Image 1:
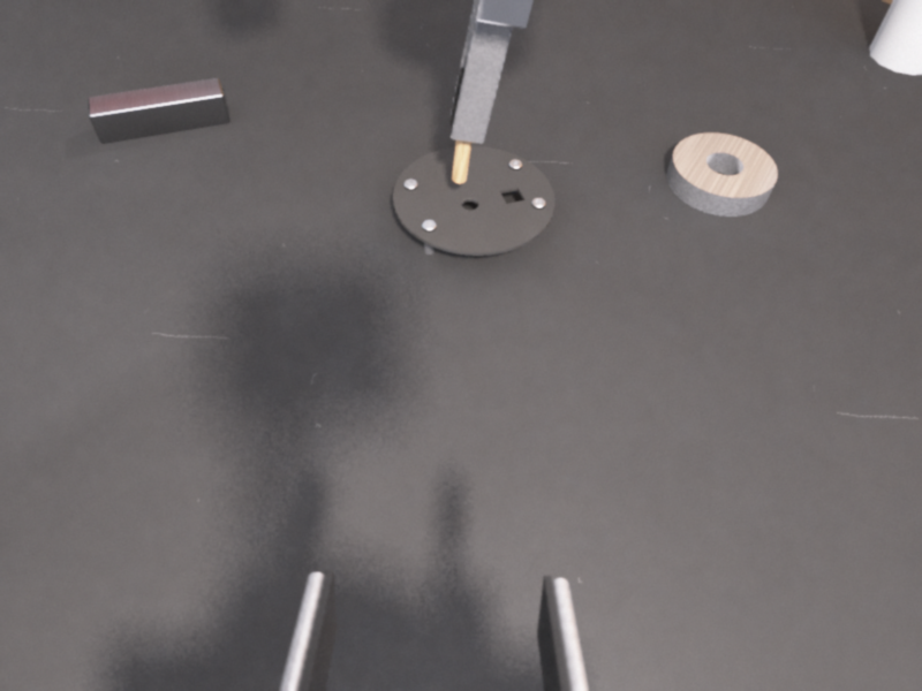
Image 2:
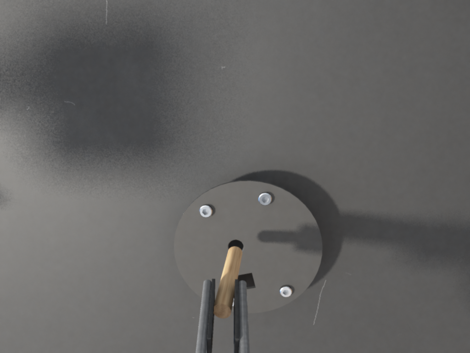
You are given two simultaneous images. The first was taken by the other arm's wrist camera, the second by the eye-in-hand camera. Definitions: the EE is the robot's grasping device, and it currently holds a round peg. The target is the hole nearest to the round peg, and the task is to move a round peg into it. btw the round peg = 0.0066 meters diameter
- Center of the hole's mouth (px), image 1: (470, 204)
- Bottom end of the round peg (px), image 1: (459, 178)
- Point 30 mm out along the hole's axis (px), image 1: (472, 150)
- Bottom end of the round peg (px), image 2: (235, 252)
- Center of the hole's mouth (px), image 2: (235, 246)
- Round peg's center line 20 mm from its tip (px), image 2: (228, 281)
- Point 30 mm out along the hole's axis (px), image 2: (232, 282)
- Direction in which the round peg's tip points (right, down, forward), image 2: [0.13, -0.34, 0.93]
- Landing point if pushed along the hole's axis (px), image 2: (236, 237)
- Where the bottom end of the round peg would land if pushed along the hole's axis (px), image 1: (458, 204)
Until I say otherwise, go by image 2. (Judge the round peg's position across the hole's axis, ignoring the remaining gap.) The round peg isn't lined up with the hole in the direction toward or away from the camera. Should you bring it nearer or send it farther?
Farther
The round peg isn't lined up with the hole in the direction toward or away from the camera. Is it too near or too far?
Too near
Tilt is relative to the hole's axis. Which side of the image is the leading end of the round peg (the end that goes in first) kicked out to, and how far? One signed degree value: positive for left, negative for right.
-5°
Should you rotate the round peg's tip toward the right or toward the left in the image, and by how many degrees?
Toward the left, 5°
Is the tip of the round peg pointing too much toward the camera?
Yes
